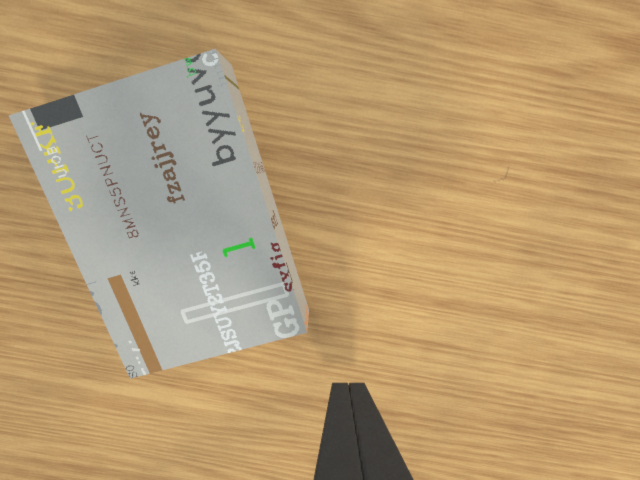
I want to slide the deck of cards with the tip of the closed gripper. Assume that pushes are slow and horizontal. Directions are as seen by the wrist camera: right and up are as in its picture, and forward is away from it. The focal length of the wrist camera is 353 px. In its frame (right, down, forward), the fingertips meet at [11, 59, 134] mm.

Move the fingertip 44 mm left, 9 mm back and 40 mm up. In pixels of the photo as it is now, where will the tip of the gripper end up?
[225, 292]

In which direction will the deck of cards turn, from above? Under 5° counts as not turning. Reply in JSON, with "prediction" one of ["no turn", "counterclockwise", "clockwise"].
{"prediction": "no turn"}
